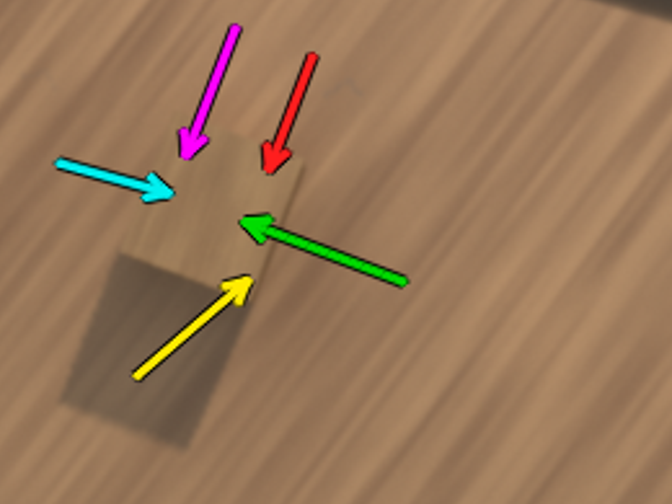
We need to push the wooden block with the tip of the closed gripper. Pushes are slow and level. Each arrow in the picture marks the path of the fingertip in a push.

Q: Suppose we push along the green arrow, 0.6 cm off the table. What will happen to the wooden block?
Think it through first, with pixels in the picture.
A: The push goes from (403, 281) to (245, 222).
In the picture, it goes mostly left.
The center of mass is at (214, 209).
The push's line passes through the center of mass.
Pushing left, through the center of mass, slides it with almost no turn.
Answer: It slides along with almost no turn.
